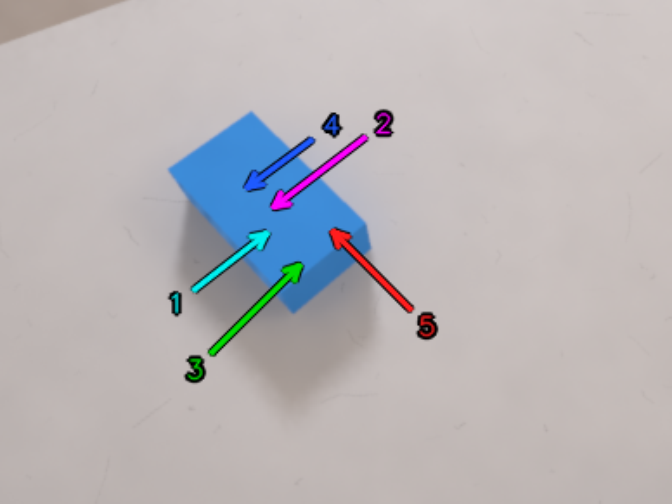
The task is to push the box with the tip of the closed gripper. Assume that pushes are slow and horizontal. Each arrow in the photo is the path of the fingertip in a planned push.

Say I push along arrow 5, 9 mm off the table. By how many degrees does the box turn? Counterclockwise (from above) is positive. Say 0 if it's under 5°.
9
